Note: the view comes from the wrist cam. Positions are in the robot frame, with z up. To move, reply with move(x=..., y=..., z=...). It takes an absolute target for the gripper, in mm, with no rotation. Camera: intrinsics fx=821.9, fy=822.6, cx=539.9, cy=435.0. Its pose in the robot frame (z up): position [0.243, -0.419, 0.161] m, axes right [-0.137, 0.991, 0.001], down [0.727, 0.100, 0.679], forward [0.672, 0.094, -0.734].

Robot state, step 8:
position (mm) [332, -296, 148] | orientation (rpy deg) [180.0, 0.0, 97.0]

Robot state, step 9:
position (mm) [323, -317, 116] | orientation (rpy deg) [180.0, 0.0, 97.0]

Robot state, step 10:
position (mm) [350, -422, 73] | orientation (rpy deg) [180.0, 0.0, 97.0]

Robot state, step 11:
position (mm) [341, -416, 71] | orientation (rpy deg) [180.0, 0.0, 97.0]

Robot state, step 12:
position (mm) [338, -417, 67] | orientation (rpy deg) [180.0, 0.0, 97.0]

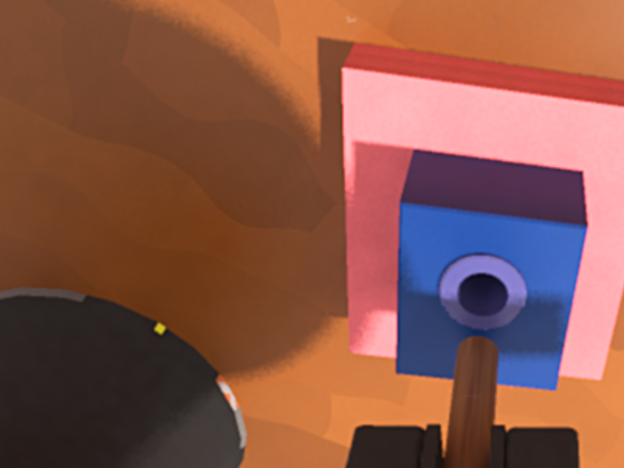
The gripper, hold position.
move(x=338, y=-417, z=67)

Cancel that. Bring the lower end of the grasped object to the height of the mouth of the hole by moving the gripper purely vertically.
move(x=338, y=-417, z=64)

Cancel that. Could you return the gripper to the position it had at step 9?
move(x=323, y=-317, z=116)

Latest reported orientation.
[180.0, 0.0, 97.0]
